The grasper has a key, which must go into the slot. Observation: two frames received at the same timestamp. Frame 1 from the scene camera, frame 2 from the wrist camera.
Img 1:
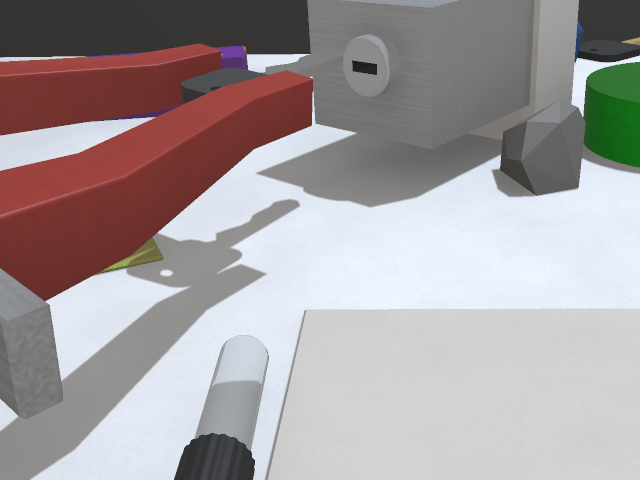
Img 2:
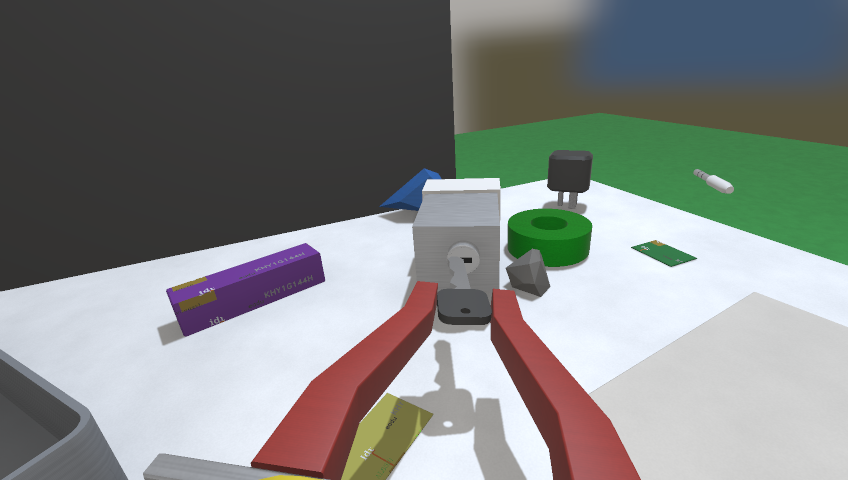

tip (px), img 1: [335, 55]
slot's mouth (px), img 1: [364, 67]
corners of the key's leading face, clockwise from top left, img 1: [332, 49], [340, 51], [339, 60], [331, 58]
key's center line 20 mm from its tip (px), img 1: [294, 69]
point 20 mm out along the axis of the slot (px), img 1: [316, 83]
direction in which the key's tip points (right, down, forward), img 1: [0.56, -0.37, 0.74]
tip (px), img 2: [453, 258]
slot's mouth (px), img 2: [463, 260]
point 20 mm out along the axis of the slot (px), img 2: [461, 279]
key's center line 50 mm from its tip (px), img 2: [465, 314]
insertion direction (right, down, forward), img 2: [0.13, -0.43, 0.89]
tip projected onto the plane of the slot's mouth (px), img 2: [454, 252]
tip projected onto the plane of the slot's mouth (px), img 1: [352, 50]

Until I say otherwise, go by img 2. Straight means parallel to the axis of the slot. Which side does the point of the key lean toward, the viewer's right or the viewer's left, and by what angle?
The viewer's left, 9°

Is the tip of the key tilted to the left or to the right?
The tip is tilted to the left.

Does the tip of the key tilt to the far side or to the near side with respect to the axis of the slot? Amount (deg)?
far side, 2°

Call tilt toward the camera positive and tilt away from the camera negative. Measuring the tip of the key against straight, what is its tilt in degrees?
-2°

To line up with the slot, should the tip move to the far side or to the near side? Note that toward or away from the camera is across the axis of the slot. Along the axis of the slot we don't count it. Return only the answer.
far side

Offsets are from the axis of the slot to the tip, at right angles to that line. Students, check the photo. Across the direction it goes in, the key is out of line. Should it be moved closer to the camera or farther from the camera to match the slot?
Farther

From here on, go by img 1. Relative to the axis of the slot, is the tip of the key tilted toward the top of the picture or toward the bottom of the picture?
up

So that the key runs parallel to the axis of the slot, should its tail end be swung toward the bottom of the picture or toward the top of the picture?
up
